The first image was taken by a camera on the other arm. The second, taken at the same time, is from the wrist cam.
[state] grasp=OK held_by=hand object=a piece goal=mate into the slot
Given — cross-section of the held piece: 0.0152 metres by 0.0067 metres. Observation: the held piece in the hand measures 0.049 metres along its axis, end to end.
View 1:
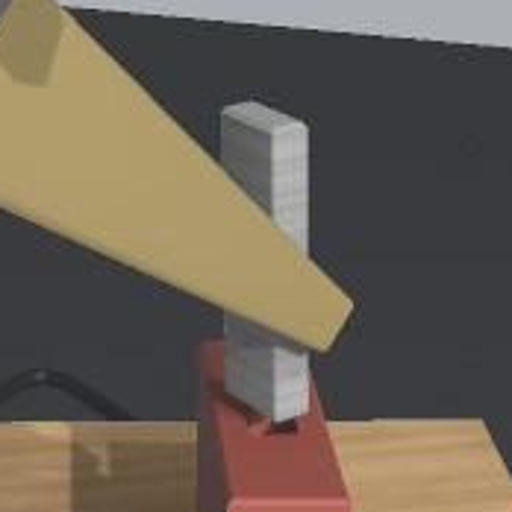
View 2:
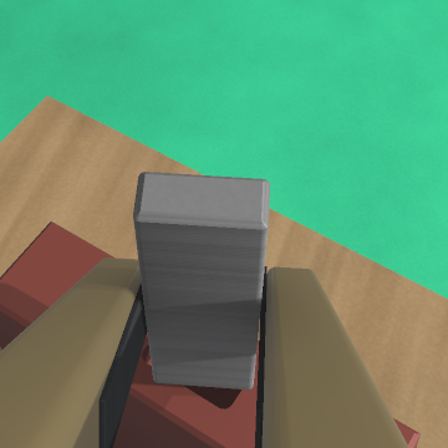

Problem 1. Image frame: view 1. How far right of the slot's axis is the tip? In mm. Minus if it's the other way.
-0.6
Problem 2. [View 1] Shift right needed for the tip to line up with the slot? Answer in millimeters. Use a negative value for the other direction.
0.6
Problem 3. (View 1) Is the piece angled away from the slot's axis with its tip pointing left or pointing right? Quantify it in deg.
right, 2 deg
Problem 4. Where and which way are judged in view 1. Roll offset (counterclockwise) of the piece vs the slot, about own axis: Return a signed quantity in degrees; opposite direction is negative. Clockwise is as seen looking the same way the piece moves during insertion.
29
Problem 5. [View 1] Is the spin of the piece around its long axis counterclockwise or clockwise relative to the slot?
counterclockwise
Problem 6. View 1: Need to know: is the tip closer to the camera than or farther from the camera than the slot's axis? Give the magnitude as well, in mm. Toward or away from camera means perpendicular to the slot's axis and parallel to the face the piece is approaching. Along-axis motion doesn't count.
closer, 2.3 mm
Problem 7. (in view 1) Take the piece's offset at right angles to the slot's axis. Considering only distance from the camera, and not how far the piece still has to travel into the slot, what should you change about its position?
Move it farther from the camera
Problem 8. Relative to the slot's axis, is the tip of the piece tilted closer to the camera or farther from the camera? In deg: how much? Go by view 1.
farther, 4 deg
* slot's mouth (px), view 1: [269, 415]
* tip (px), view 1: [266, 404]
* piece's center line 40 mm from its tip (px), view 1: [263, 172]
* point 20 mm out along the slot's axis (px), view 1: [273, 300]
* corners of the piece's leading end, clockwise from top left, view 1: [230, 394], [256, 386], [303, 415], [277, 423]
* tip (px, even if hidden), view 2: [204, 367]
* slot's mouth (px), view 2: [195, 364]
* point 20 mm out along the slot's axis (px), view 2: [190, 299]
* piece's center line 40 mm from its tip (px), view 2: [202, 237]
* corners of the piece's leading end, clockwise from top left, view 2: [162, 348], [249, 354], [247, 386], [158, 379]
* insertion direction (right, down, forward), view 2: [0.05, 0.67, 0.74]
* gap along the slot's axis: 2.8 mm
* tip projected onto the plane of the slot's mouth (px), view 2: [205, 375]
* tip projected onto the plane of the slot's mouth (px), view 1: [265, 421]
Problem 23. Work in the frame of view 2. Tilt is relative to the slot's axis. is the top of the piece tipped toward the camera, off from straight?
yes
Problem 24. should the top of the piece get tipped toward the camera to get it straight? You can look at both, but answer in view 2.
no
